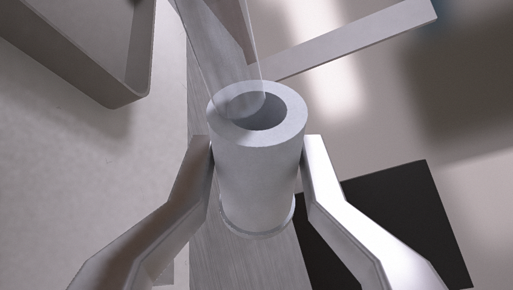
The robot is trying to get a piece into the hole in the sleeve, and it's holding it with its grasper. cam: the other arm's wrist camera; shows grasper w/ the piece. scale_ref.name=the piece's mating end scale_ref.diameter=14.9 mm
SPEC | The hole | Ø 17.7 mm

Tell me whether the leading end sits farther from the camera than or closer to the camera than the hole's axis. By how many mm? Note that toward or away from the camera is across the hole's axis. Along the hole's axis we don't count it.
Farther, 0.3 mm

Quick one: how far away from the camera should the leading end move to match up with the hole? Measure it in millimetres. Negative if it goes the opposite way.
-0.3

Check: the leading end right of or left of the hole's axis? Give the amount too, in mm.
Left, 4.7 mm

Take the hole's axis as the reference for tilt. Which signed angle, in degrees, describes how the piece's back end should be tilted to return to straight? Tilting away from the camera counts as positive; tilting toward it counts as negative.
-1.7°

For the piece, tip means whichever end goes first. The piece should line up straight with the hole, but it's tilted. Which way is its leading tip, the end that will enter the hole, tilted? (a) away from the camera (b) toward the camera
b
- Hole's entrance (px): x=256, y=109
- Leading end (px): x=240, y=103
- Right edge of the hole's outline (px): x=287, y=108
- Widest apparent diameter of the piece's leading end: 46 px
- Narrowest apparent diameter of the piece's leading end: 28 px
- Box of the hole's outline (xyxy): [226, 91, 287, 130]
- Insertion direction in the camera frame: [0.00, 0.66, 0.75]
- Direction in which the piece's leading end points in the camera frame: [0.19, 0.66, 0.73]
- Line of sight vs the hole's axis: 49.5 degrees
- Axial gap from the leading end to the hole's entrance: 2.0 mm
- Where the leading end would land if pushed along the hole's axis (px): x=240, y=109
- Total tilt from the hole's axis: 10.7 degrees
